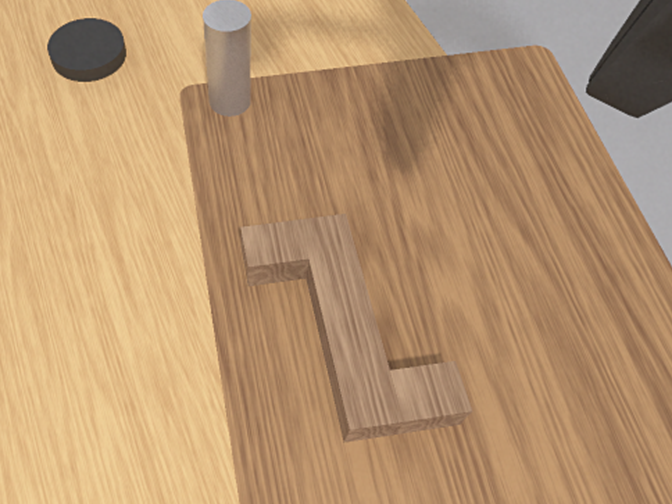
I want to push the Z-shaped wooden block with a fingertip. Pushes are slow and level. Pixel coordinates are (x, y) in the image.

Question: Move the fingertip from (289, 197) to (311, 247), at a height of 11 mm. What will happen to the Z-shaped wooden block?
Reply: It slides along with almost no turn.
